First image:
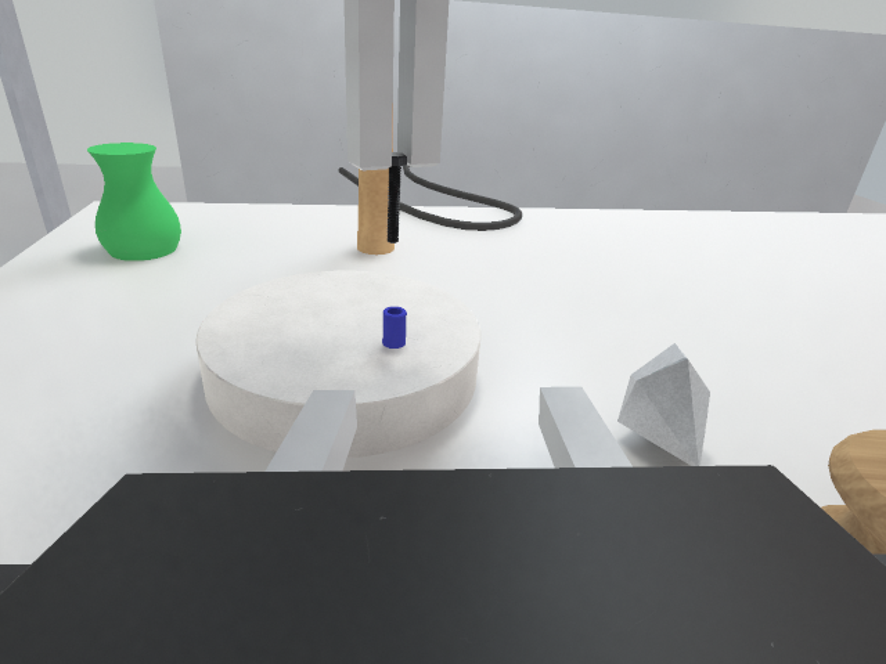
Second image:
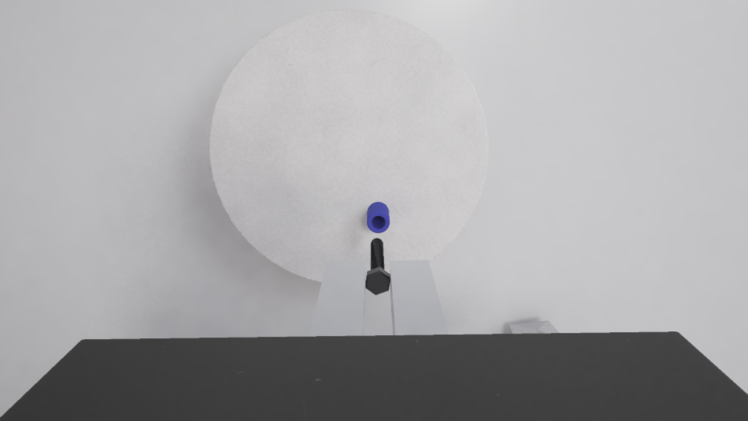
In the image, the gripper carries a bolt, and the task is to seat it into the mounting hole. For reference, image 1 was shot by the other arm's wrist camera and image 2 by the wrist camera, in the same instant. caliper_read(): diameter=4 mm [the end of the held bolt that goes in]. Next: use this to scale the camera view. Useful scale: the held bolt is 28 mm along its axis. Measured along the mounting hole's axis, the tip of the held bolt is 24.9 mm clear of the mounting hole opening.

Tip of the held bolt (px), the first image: (392, 241)
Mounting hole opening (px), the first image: (394, 311)
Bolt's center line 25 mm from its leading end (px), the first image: (395, 163)
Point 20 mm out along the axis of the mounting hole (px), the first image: (395, 256)
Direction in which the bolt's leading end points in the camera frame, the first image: [-0.08, 0.86, 0.50]
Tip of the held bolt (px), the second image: (376, 243)
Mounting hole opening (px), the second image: (378, 222)
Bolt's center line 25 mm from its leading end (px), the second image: (377, 279)
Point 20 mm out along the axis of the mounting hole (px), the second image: (378, 242)
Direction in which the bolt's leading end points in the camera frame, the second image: [0.00, -0.31, 0.95]
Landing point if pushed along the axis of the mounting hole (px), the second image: (376, 218)
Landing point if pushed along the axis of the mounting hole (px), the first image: (391, 309)
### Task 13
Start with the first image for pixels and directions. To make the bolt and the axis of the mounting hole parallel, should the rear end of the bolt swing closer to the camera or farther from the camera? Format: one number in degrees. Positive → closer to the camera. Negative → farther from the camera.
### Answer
-1
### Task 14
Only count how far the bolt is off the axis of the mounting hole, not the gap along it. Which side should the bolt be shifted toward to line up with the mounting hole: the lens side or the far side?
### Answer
the lens side
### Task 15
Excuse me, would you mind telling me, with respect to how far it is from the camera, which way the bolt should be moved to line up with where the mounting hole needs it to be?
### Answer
Nearer the camera
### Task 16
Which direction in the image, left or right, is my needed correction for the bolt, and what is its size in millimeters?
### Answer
Right, 1.2 mm
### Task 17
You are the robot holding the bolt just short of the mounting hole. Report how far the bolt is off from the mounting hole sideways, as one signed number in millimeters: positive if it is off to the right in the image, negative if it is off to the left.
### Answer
-1.2 mm
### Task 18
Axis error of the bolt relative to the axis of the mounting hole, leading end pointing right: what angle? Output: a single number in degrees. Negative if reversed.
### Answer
-1
